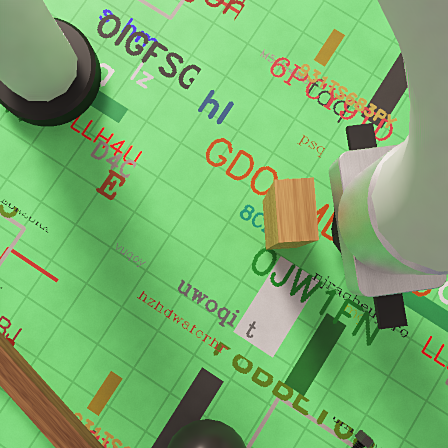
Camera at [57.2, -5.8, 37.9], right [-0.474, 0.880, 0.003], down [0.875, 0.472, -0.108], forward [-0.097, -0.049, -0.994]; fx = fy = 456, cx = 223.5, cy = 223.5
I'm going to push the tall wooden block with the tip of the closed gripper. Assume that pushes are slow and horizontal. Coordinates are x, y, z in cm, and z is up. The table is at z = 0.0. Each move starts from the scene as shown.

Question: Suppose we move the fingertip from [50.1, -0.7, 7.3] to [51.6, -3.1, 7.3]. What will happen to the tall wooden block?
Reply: It starts to tip over.

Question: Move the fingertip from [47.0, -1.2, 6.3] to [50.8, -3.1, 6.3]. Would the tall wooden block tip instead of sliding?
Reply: Yes.
